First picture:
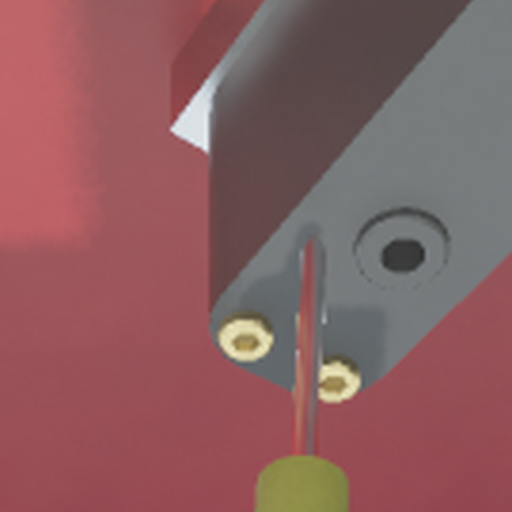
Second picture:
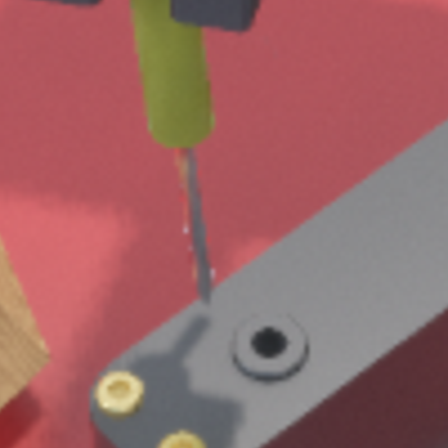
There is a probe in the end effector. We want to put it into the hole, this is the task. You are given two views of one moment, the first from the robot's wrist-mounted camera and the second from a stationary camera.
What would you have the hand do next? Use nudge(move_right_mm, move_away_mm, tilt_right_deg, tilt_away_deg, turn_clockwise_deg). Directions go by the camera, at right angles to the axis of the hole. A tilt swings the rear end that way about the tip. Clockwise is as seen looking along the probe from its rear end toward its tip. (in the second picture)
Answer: nudge(8.4, -6.6, 3, -3, 0)
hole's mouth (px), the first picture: (402, 256)
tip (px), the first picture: (315, 230)
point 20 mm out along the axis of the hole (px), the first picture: (416, 384)
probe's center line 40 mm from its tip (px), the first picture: (302, 499)
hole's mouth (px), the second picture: (269, 342)
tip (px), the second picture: (206, 305)
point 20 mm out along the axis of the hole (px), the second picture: (266, 256)
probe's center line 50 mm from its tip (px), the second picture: (173, 65)
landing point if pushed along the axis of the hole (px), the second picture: (206, 305)
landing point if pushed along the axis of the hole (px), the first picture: (315, 229)
